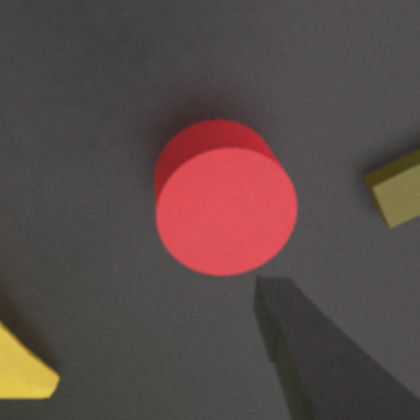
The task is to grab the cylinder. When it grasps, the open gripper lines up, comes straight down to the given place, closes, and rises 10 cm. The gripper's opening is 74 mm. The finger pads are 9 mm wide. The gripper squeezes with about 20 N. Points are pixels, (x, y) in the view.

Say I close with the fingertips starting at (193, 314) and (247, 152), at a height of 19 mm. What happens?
A finger hits the cylinder on the way in.
